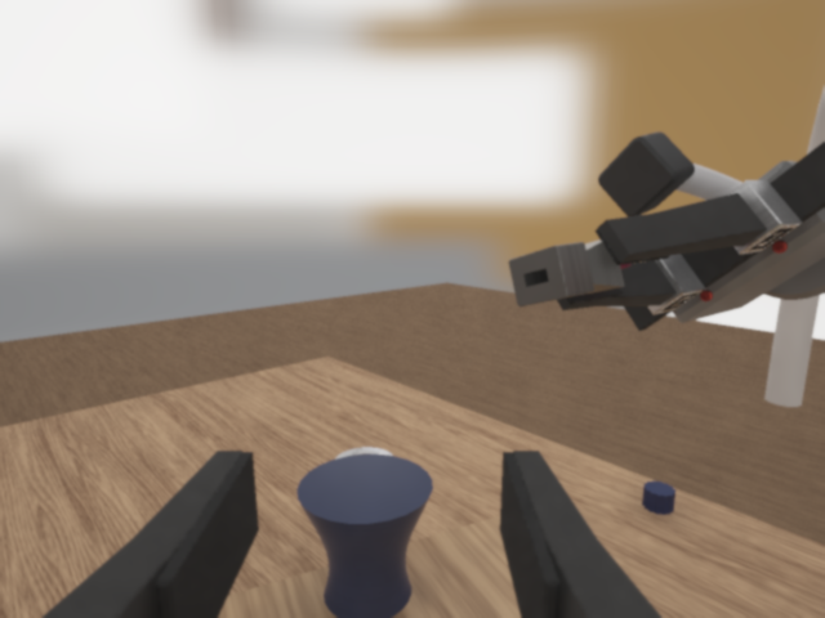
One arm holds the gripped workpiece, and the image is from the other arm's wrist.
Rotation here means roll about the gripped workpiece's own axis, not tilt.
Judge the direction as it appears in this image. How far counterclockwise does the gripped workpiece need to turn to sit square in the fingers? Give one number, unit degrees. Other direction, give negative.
+24.4
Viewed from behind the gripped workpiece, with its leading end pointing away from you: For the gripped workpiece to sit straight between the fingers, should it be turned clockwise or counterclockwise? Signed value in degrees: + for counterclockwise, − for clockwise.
-24.4
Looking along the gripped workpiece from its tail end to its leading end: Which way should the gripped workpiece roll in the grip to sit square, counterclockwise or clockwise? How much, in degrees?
24.4 degrees clockwise
